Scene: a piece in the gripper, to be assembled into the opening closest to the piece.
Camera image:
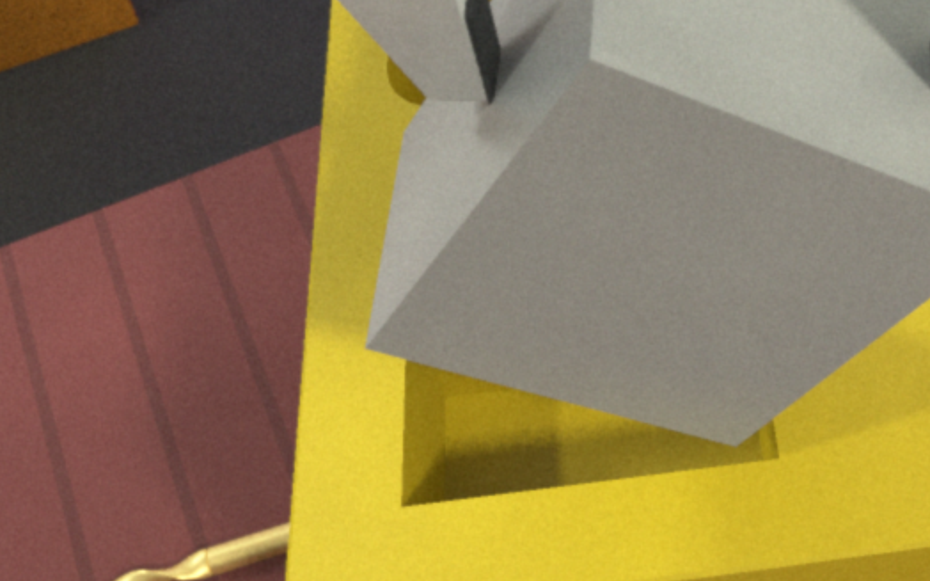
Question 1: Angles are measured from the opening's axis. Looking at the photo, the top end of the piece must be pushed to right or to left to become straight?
left

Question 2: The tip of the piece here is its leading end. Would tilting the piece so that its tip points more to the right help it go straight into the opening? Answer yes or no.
yes

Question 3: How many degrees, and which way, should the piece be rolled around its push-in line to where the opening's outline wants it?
7° counterclockwise.

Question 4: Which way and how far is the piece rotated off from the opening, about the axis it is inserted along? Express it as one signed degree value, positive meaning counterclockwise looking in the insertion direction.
-7°

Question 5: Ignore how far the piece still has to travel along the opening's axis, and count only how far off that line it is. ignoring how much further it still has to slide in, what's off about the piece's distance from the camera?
it's too close

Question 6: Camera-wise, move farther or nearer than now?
Farther
